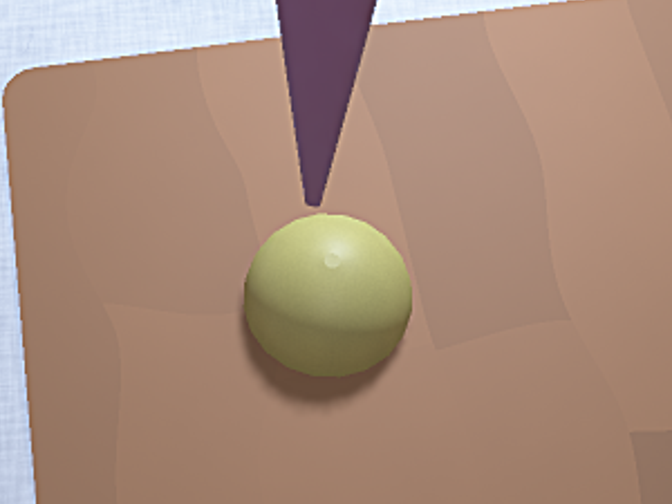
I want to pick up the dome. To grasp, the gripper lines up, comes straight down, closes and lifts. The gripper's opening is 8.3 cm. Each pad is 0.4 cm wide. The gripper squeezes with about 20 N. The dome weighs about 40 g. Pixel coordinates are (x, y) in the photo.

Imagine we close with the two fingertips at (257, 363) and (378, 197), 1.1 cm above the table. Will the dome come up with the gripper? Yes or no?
Yes
